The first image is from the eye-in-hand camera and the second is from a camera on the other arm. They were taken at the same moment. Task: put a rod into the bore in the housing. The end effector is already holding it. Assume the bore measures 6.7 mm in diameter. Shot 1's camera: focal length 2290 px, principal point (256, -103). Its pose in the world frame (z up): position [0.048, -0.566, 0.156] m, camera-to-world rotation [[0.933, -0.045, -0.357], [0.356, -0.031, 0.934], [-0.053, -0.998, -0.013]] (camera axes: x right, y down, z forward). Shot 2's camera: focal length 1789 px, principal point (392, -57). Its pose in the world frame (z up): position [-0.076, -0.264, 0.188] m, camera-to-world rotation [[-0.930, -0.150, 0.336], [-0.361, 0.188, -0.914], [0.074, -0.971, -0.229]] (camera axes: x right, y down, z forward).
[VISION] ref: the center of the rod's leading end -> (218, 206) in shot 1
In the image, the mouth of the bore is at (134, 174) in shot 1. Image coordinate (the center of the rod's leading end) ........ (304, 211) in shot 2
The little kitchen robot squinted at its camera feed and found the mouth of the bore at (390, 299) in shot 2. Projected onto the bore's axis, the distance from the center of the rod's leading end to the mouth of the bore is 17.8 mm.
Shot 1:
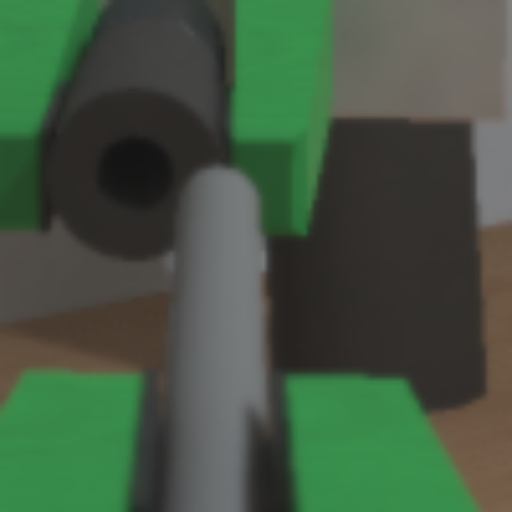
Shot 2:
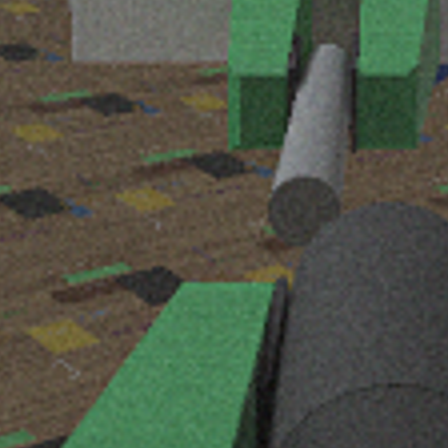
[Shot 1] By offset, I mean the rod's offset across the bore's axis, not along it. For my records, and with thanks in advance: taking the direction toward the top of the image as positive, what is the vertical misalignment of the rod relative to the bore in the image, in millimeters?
+1.6 mm
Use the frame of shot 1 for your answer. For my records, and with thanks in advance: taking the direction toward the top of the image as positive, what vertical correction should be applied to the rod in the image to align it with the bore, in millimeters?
-1.6 mm
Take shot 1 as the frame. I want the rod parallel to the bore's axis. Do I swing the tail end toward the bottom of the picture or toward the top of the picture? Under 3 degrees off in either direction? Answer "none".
none
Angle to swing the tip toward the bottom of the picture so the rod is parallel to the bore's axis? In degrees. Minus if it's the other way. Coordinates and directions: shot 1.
2
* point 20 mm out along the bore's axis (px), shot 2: (388, 224)
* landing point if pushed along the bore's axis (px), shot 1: (219, 155)
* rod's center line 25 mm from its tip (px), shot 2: (314, 150)
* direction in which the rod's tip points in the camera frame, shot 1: [-0.01, -0.15, 0.99]
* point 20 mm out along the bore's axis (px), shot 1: (124, 234)
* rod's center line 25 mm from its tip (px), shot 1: (216, 309)
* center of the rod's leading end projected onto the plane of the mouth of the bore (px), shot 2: (294, 276)
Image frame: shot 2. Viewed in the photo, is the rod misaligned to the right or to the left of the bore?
Left
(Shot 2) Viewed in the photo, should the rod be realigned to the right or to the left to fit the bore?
Right
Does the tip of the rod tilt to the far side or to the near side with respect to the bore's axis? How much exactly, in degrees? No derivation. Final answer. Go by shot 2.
2 degrees to the near side
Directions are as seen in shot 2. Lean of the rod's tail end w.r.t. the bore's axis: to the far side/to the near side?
far side
